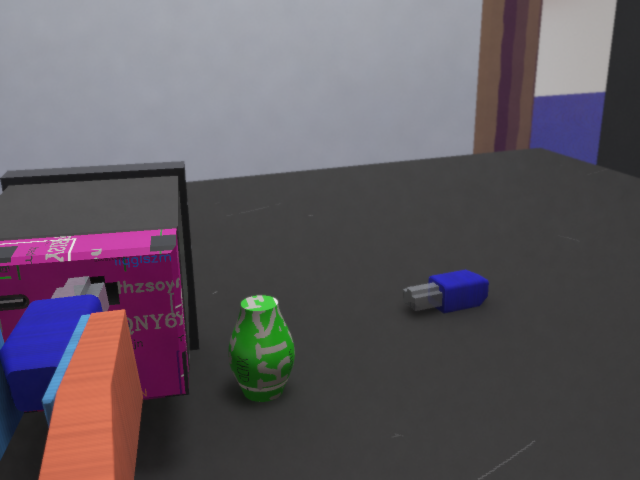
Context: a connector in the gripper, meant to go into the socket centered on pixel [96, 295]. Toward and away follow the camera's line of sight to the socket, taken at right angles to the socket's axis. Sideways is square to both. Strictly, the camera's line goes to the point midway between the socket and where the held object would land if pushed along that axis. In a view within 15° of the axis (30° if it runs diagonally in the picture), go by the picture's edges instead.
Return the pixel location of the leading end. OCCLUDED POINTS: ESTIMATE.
(83,296)

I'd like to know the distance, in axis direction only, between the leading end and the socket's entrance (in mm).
21.5

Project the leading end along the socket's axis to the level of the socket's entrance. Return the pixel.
(93,265)

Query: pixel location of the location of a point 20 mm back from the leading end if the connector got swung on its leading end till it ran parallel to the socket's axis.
(72,332)

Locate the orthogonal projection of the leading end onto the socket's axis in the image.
(87,328)

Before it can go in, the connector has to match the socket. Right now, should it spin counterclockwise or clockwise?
clockwise

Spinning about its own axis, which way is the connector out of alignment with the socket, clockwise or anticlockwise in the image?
It's out anticlockwise.

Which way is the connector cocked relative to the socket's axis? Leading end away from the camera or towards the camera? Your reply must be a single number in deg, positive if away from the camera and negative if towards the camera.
-3.4

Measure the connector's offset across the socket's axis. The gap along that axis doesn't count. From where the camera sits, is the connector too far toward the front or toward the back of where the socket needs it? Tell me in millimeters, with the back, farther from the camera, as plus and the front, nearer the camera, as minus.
-8.4 mm
